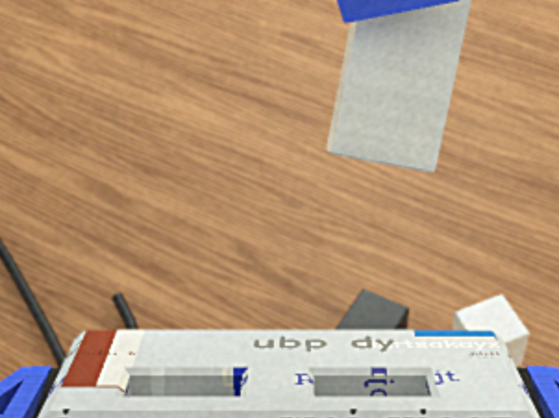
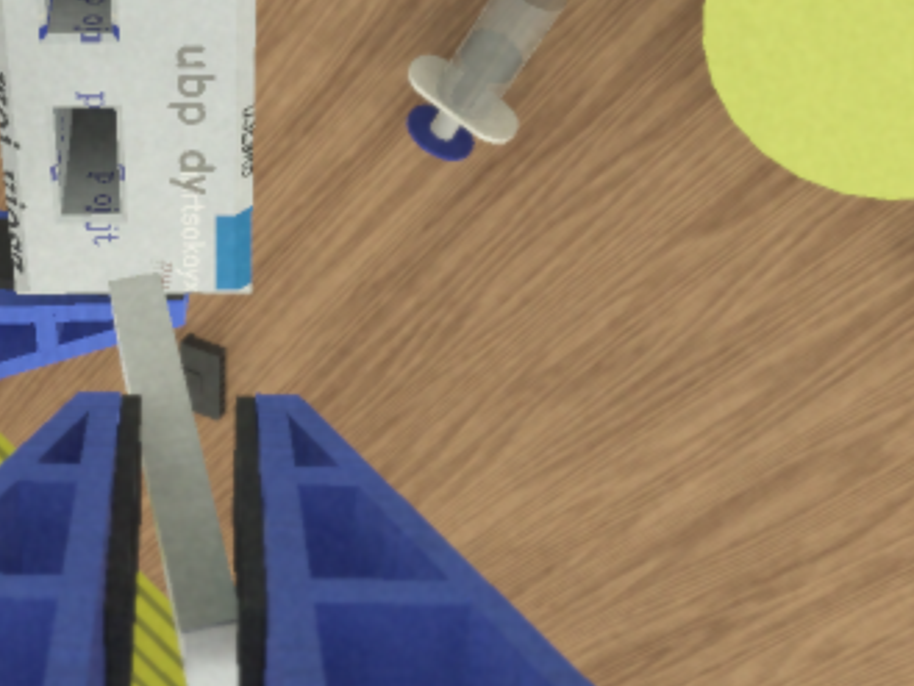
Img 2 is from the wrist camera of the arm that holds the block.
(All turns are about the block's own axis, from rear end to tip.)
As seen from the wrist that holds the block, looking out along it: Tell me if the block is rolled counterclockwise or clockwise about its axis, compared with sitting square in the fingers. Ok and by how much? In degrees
counterclockwise, 4°
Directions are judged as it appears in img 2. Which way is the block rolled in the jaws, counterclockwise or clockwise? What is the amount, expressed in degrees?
counterclockwise, 4°
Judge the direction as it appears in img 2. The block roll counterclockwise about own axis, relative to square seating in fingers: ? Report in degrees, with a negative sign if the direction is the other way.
4
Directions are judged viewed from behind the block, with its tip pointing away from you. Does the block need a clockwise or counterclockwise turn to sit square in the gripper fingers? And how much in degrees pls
clockwise, 4°
